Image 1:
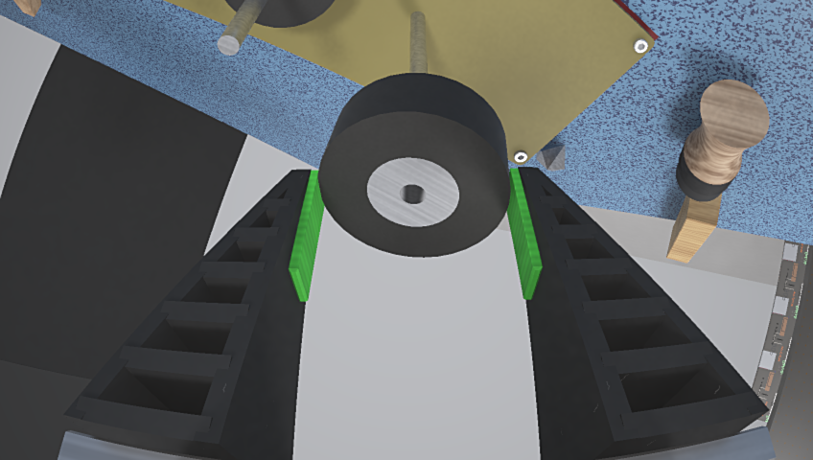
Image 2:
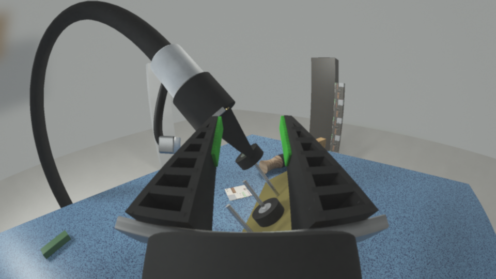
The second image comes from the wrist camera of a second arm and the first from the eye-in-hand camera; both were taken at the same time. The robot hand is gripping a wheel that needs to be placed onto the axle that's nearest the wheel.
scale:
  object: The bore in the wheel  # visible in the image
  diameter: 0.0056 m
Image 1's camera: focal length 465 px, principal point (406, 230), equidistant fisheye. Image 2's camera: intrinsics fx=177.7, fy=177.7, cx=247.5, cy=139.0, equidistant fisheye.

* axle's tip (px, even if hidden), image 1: (419, 131)
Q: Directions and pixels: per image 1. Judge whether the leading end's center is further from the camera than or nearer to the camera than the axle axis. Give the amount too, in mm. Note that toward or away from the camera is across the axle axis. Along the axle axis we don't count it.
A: 0 mm
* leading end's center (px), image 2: (253, 160)
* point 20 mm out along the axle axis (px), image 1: (420, 191)
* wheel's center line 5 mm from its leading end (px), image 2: (250, 158)
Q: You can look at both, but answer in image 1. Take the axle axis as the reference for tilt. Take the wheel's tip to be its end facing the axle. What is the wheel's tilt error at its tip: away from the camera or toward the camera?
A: The tip is off by 5.8° away from the camera.
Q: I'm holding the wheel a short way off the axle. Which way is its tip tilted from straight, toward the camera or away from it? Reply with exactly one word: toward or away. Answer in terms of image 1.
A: away
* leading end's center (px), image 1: (419, 147)
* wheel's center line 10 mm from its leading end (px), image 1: (415, 174)
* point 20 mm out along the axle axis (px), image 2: (247, 153)
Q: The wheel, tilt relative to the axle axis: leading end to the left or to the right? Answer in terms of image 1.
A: right
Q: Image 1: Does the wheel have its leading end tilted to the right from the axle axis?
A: yes
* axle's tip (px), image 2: (255, 163)
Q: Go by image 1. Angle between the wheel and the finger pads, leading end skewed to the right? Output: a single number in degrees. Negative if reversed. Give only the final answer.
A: 5.9
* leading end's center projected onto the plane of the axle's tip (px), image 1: (419, 131)
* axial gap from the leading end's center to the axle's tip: 6 mm
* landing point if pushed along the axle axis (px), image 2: (255, 163)
